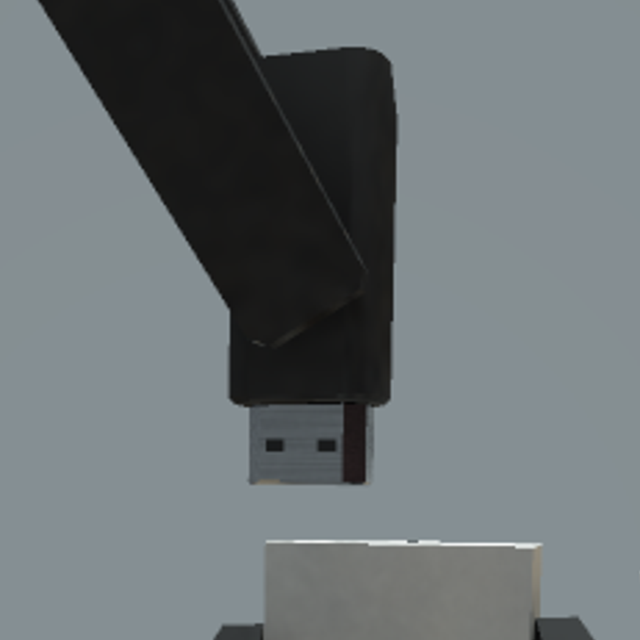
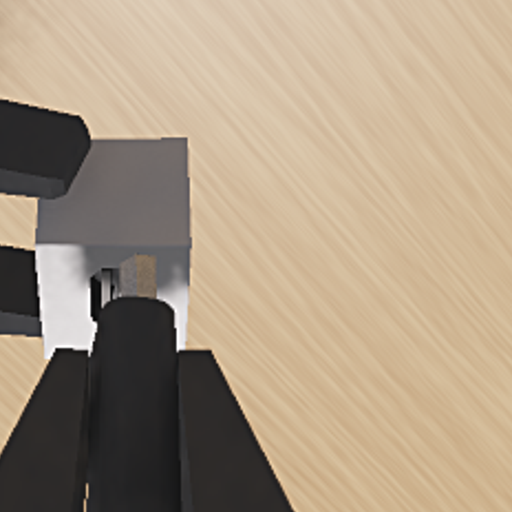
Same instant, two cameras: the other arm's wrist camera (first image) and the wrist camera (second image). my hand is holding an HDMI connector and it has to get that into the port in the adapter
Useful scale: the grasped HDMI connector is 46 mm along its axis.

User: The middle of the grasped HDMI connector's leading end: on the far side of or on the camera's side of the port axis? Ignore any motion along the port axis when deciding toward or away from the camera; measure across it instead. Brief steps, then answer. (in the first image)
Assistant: The first image: tip at (307, 484), port at (394, 541)
The second image: tip at (130, 285), port at (105, 299)
Let g be the gap along the axis, d the offset away from the first image's camera, and s the offset to the right in the first image
s ≈ -9.7 mm
In the first image it looks 6.3 mm out along the axis: 1.0 g = 6.3
In the second image it looks 3.5 mm across the axis (right is positive): 0.98 d + 0.19 s = 3.5
Solving: g = 6.3 mm, d = 5.5 mm
Answer: Far side

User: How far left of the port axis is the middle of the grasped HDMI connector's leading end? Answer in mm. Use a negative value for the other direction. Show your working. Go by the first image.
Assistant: Tip at (307, 484), port at (394, 541)
Gap along the axis ≈ 6.3 mm
Pushed straight in, it lands at (306, 540)
Its miss has a component of 87.8 px left
Scale that way ≈ 9.03 px/mm
Offset = 87.8 / 9.03 = 9.7 mm
Answer: 9.7

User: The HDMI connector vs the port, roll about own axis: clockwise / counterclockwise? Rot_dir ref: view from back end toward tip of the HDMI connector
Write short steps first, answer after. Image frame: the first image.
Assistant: Across its tip, its midline runs from (250, 484) to (366, 484)
Matched to the port, that would run from (246, 484) to (368, 485)
So it's rolled about 10° clockwise
Answer: Clockwise
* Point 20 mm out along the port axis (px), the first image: (398, 356)
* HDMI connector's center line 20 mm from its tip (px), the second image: (131, 401)
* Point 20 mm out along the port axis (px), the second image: (103, 407)
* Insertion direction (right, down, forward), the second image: [0.06, -0.77, 0.63]
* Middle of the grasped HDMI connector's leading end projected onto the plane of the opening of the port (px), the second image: (130, 253)
